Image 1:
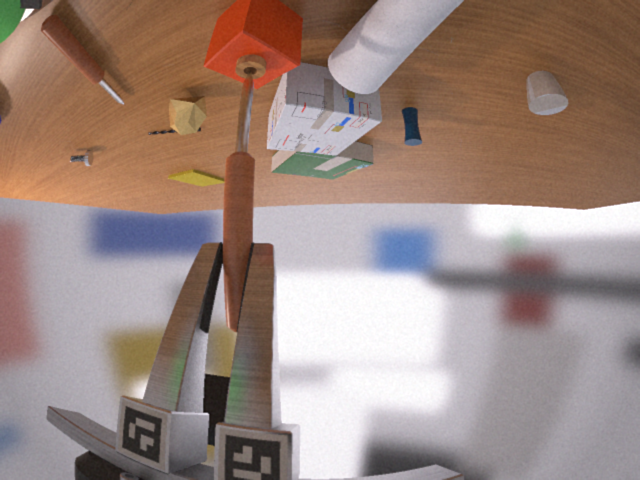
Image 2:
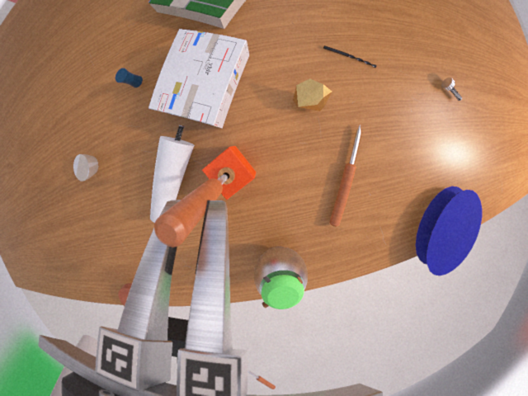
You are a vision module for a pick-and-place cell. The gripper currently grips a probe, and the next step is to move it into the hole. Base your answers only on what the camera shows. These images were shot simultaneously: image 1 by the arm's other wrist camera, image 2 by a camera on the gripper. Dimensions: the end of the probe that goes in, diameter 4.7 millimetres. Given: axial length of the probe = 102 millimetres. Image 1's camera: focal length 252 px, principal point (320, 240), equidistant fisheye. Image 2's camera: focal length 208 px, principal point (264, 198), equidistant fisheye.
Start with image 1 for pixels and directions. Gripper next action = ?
It's lined up and straight, so slide it straight in.
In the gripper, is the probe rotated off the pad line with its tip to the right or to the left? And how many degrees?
0.0 deg
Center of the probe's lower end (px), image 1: (250, 71)
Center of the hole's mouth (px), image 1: (250, 70)
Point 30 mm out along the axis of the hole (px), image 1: (242, 133)
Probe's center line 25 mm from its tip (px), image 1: (243, 122)
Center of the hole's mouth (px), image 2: (225, 176)
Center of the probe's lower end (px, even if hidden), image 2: (225, 176)
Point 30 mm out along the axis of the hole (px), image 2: (217, 184)
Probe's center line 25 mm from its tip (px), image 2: (219, 182)
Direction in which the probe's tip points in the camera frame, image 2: [0.00, -0.27, 0.96]
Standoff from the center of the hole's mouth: 0.1 mm
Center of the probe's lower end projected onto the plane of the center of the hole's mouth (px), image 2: (225, 176)
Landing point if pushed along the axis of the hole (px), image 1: (250, 70)
